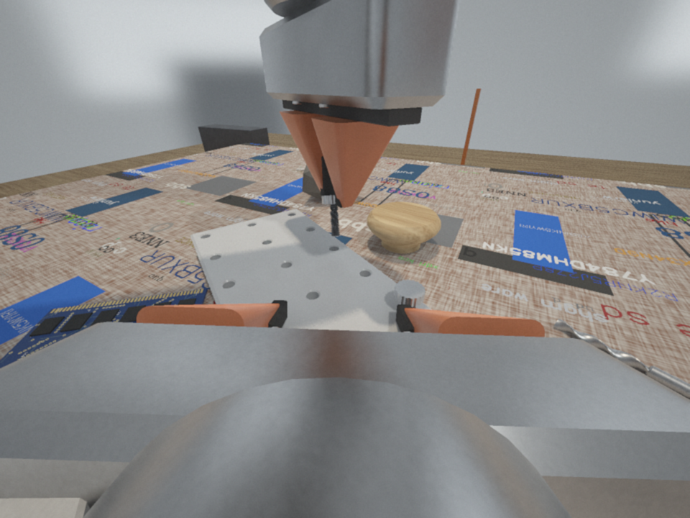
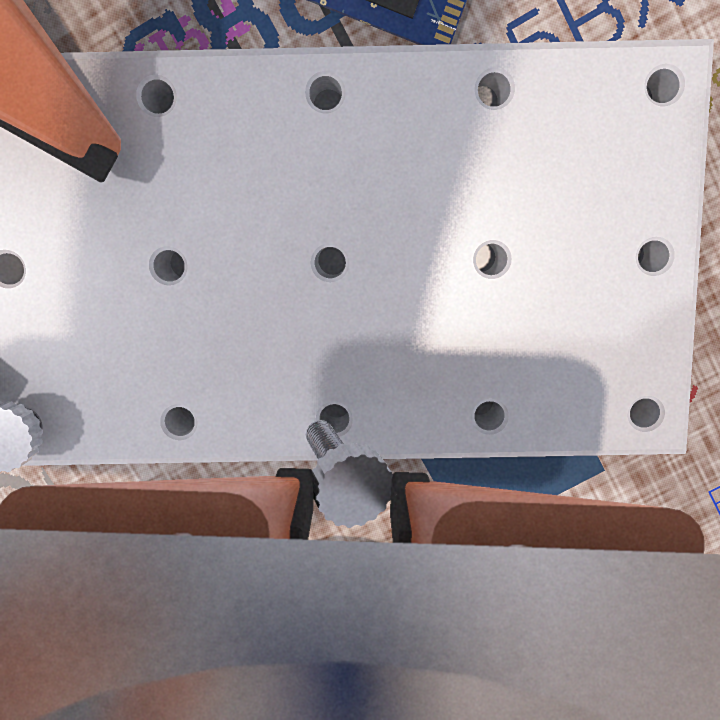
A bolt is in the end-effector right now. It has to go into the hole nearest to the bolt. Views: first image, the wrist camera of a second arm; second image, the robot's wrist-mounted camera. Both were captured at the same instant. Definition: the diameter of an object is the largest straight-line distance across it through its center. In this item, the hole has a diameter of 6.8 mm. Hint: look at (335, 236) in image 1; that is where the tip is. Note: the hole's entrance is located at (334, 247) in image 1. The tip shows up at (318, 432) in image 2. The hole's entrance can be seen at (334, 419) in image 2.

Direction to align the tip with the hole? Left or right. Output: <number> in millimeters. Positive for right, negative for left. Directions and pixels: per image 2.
+2.8

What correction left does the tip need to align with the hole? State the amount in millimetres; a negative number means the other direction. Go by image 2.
-2.8

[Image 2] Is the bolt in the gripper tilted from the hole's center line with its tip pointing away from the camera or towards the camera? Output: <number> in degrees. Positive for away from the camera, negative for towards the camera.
-5
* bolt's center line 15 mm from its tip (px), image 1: (334, 212)
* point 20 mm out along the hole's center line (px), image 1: (333, 220)
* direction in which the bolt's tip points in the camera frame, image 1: [0.06, 0.97, 0.23]
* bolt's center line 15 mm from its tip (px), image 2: (338, 464)
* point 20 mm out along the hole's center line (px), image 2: (330, 446)
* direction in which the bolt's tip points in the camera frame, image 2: [-0.31, -0.31, 0.90]
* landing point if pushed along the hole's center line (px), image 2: (321, 419)
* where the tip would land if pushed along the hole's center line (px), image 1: (336, 249)

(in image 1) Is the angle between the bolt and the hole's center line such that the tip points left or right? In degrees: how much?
2 deg right

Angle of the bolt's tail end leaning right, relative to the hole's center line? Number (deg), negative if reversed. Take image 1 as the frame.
-2
